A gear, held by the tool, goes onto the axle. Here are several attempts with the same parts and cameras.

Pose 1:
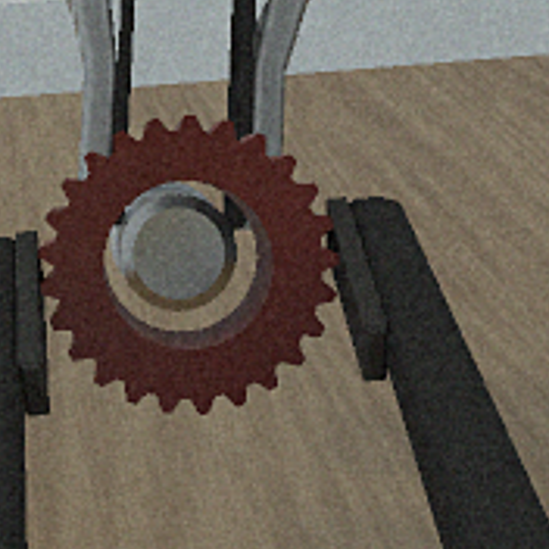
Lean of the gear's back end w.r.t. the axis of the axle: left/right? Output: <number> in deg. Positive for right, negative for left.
0
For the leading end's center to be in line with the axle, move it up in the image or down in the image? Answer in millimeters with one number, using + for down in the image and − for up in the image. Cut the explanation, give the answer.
0.0
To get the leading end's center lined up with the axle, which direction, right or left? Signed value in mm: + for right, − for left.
0.0
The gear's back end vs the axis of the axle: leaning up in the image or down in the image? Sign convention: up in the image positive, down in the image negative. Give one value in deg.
0
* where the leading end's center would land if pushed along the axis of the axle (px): [178, 253]

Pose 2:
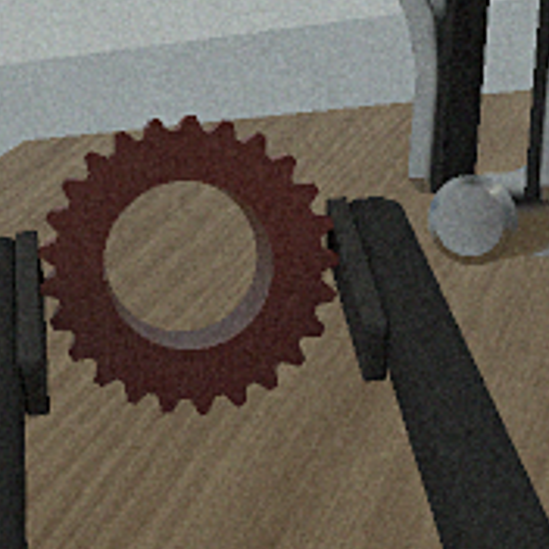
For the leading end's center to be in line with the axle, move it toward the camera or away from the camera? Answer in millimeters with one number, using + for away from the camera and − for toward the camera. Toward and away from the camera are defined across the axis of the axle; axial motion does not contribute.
-8.1
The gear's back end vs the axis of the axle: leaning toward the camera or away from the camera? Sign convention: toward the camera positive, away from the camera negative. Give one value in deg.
31
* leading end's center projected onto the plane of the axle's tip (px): [414, 224]

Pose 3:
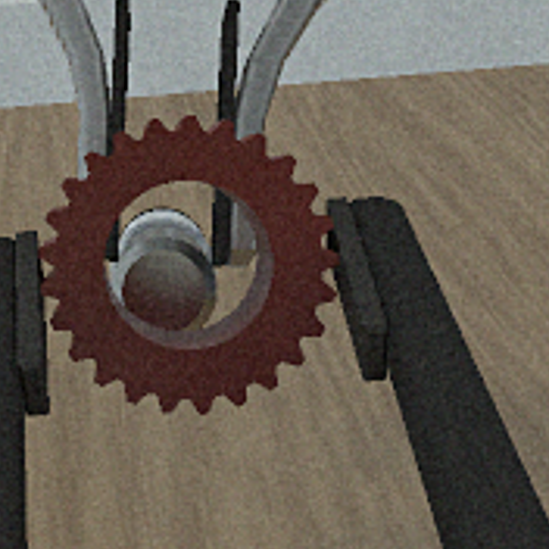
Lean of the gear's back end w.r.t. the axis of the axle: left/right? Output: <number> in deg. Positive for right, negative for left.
2
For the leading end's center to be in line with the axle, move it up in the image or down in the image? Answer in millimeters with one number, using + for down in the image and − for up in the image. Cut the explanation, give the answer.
5.6
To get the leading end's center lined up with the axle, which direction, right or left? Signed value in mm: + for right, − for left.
-1.7
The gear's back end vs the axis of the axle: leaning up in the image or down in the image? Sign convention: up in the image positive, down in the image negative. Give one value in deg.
0
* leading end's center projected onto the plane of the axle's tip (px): [178, 245]

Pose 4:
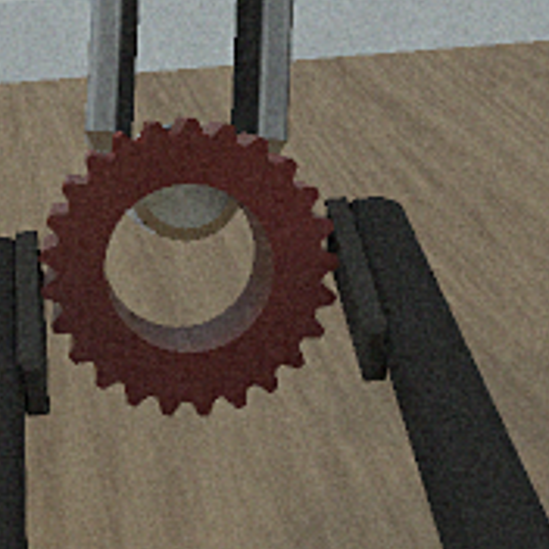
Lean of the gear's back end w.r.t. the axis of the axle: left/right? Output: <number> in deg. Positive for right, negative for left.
1
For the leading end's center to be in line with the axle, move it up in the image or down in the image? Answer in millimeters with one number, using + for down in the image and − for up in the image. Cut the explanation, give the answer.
-7.3
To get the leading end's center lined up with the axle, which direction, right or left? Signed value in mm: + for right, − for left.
1.1
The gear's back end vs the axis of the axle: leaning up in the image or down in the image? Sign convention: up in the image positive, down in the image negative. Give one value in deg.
-3
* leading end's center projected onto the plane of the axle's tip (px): [176, 248]

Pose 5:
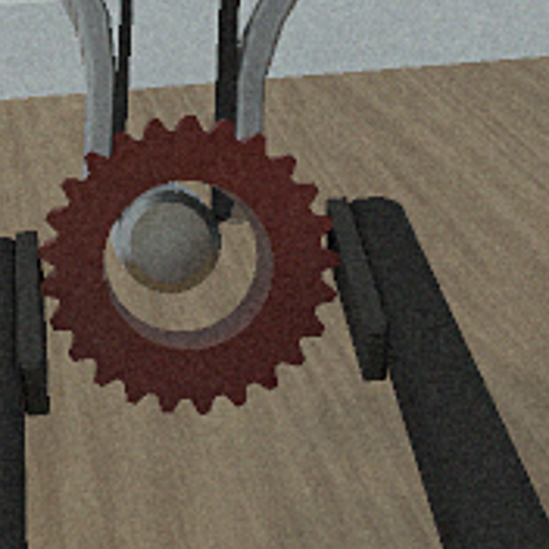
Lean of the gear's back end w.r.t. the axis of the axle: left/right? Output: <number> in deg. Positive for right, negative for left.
0
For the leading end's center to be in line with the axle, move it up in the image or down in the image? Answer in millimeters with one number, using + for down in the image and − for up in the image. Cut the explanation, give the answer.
0.0
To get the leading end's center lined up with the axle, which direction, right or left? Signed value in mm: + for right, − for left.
0.0
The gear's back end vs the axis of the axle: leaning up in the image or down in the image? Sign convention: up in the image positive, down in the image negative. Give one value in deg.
0
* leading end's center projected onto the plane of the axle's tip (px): [170, 242]
